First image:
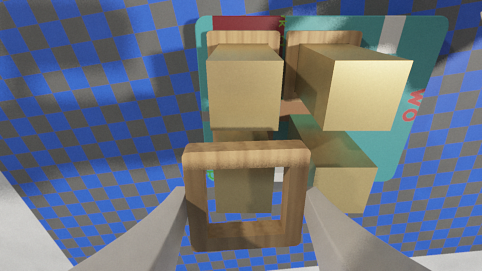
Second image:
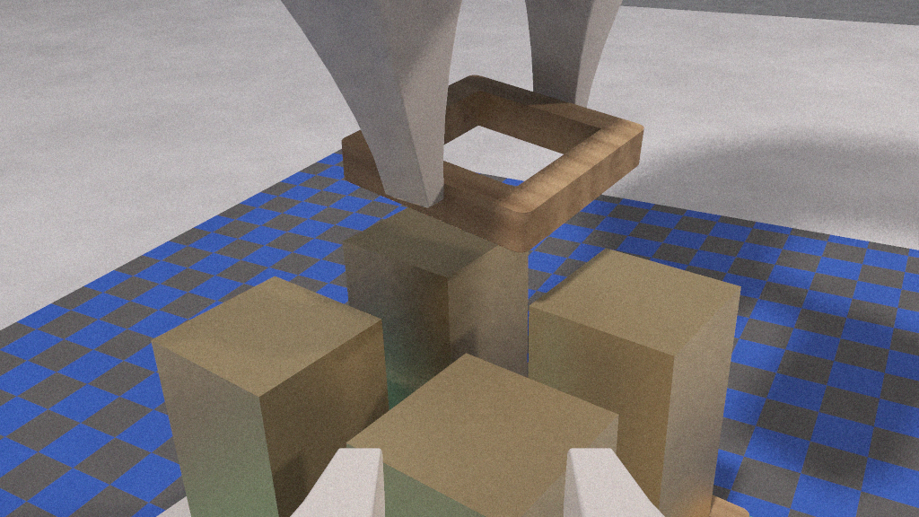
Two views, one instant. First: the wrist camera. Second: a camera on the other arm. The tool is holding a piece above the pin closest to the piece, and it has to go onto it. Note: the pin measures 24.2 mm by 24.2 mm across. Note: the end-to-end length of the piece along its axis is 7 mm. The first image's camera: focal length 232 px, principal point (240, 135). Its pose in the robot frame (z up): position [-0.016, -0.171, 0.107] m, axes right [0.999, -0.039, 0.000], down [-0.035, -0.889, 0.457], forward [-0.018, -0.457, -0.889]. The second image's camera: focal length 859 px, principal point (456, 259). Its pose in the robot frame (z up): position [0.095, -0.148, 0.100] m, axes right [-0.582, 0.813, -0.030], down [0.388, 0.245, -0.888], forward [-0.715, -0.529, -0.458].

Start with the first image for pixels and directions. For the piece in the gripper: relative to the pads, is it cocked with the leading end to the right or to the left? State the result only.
left

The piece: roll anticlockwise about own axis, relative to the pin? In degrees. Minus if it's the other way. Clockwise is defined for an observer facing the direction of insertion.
0.0

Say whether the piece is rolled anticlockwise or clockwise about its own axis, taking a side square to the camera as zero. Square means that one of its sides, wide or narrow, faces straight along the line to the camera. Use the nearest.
clockwise

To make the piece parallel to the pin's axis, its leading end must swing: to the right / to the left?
right

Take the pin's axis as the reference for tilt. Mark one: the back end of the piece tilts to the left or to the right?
right

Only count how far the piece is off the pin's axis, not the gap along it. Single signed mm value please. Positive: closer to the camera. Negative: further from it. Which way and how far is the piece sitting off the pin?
13.2

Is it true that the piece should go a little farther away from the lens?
Yes

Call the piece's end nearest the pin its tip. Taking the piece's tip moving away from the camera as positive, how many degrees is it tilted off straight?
6.0°

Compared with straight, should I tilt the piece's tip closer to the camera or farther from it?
Closer to the camera.

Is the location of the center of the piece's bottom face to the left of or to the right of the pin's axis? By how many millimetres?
right, 0.4 mm

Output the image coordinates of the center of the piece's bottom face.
(245, 191)

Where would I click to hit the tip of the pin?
(243, 191)

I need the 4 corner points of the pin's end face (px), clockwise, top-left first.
(213, 167), (275, 167), (271, 213), (216, 213)

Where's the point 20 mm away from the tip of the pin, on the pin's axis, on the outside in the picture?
(244, 231)

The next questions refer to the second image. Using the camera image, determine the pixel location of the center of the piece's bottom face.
(494, 171)

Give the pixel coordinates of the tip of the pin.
(436, 233)

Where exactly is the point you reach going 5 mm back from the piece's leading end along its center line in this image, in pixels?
(495, 144)

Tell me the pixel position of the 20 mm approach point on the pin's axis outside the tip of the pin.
(431, 128)

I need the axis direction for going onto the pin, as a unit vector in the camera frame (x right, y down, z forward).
[0.03, 0.89, 0.46]

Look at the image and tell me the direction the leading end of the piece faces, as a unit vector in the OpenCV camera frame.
[-0.01, 0.83, 0.56]

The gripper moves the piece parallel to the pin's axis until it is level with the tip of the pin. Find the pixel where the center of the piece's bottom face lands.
(494, 252)

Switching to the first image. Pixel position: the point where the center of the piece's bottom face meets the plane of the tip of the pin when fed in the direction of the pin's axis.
(244, 165)
